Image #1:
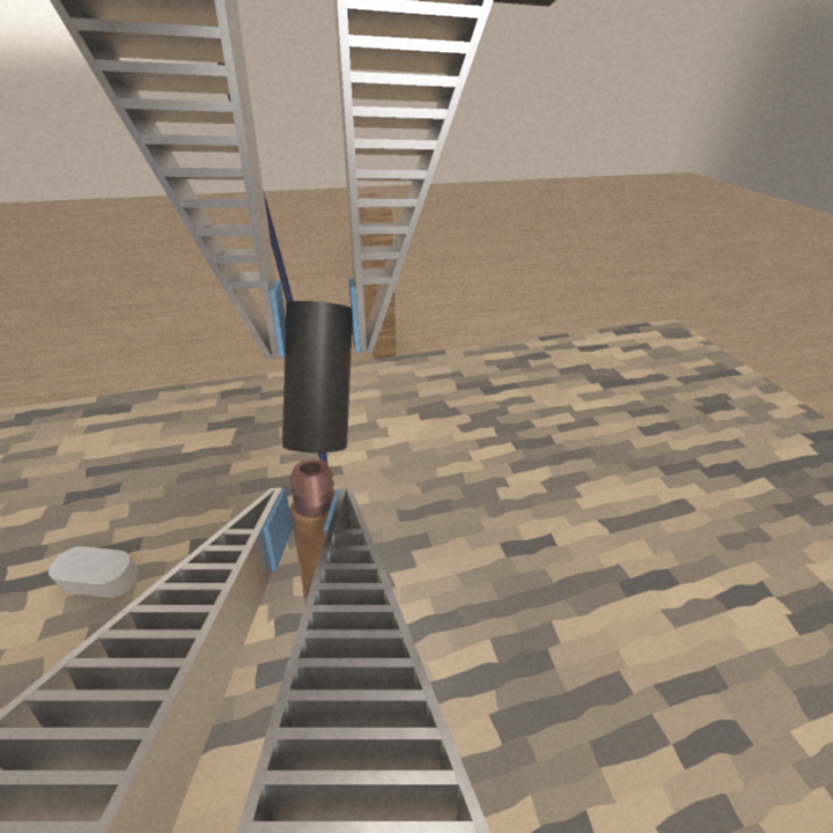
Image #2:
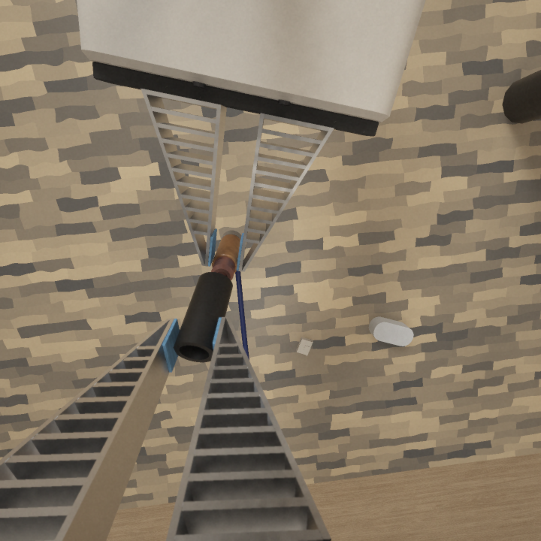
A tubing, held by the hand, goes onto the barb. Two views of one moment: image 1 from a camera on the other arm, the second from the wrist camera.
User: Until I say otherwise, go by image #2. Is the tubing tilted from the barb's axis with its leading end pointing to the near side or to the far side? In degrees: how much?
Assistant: near side, 21 deg
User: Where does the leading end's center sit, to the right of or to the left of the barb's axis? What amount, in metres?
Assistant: left, 0.002 m
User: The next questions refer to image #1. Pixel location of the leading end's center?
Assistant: (315, 447)
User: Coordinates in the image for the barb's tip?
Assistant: (310, 467)
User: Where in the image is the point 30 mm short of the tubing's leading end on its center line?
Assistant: (319, 335)
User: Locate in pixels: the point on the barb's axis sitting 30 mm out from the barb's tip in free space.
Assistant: (296, 363)
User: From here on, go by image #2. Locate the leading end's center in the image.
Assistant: (215, 283)
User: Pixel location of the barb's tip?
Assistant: (221, 276)
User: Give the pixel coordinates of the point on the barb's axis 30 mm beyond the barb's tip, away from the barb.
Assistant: (211, 310)
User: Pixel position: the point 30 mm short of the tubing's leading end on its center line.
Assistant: (199, 336)
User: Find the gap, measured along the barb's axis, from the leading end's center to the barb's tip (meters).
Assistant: 0.006 m
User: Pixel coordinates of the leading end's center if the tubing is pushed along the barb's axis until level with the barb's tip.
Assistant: (217, 277)
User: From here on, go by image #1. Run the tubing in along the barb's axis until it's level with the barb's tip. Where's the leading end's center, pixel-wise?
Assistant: (317, 466)
